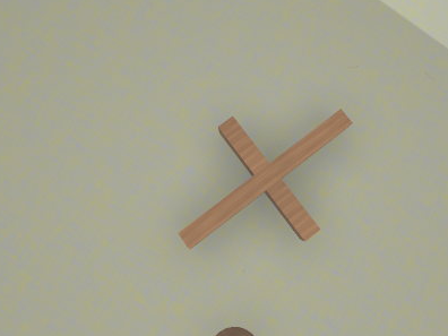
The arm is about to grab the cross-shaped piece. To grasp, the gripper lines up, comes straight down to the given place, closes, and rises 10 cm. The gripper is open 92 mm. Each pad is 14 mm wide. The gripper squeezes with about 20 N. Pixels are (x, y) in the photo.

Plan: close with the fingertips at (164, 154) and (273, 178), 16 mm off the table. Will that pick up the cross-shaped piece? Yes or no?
No
